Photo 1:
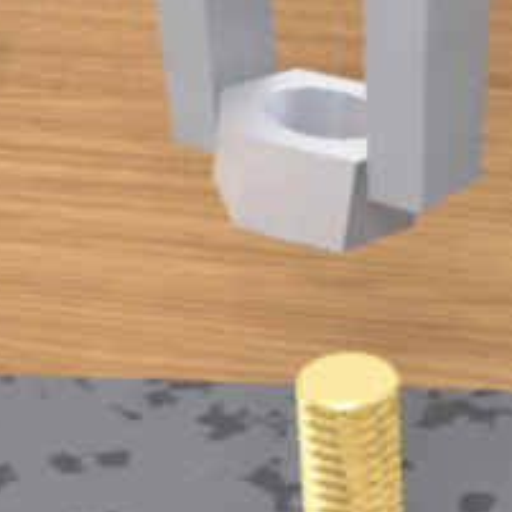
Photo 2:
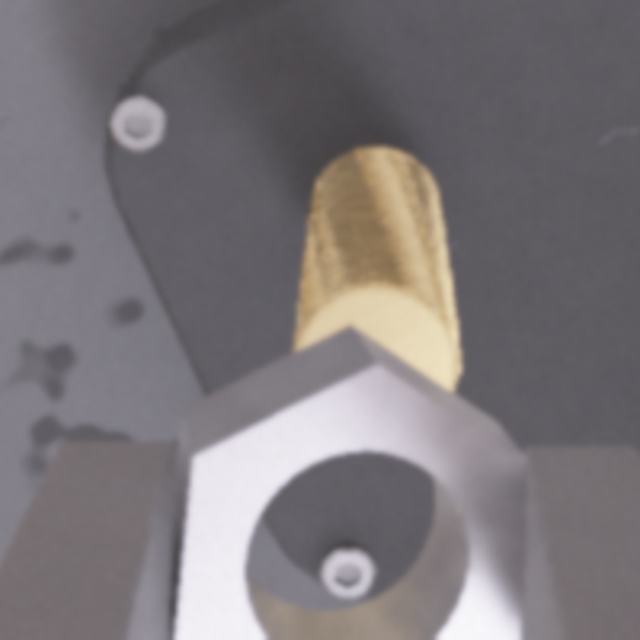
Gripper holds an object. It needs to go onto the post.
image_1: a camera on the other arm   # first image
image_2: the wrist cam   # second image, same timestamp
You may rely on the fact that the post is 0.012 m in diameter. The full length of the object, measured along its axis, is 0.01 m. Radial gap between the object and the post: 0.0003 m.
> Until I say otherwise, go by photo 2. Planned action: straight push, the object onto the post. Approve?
Not yet. Tilt the object's back end 8.9 deg to the left and 5.6 deg away from the viewer, pivoting on its leading end. Shift the object 0.0027 m to the right and 0.0011 m toward the viewer. Then push it straight on.
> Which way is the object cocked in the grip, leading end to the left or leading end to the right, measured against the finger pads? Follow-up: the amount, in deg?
8.9 deg left
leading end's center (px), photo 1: [312, 203]
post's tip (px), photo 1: [346, 378]
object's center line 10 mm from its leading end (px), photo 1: [324, 114]
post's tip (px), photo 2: [376, 367]
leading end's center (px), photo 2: [332, 506]
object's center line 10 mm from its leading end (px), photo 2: [357, 563]
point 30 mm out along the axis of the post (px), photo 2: [378, 553]
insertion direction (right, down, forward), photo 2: [-0.05, -0.10, 0.99]
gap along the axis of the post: 0.0211 m
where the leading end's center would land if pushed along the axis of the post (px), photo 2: [337, 382]
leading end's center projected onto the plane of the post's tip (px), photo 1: [321, 375]
